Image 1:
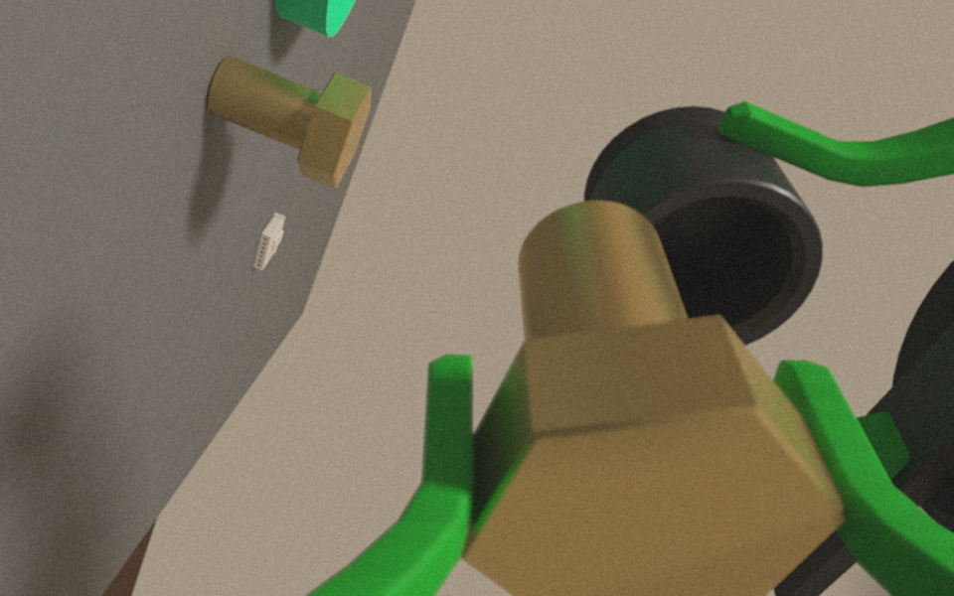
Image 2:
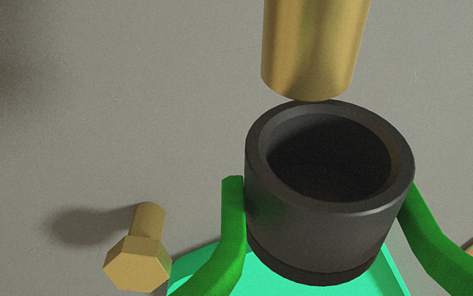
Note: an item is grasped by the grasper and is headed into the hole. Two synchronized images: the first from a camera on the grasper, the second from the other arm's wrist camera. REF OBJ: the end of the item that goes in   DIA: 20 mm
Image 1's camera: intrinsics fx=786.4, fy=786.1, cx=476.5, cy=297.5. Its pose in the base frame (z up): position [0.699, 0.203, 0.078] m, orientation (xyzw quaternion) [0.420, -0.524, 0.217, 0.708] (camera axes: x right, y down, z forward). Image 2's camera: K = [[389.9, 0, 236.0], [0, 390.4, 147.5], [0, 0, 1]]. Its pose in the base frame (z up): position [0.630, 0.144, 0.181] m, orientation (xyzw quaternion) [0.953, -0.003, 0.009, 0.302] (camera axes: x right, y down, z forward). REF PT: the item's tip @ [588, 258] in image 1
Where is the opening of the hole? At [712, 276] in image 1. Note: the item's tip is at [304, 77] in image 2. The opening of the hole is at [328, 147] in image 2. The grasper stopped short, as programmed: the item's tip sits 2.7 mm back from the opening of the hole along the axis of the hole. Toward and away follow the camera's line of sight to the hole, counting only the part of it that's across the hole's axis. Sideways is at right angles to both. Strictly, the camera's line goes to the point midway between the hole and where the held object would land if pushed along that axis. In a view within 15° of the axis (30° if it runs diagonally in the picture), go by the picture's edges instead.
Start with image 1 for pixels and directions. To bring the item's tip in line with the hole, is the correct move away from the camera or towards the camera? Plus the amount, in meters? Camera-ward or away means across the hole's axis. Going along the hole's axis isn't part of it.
Away, 0.0118 m
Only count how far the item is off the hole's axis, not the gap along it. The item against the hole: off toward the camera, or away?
toward the camera
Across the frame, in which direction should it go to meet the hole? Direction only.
right
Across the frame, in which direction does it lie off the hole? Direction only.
left
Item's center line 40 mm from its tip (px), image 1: [637, 483]
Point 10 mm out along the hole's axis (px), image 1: [730, 318]
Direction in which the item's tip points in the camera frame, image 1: [-0.01, -0.60, 0.80]
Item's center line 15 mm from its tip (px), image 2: [314, 13]
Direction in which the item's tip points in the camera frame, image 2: [0.00, 0.72, 0.69]
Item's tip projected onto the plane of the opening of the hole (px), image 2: [303, 87]
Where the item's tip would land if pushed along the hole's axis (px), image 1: [586, 247]
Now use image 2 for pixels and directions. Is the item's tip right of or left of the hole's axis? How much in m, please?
Left, 0.0072 m
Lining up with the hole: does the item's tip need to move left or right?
Right
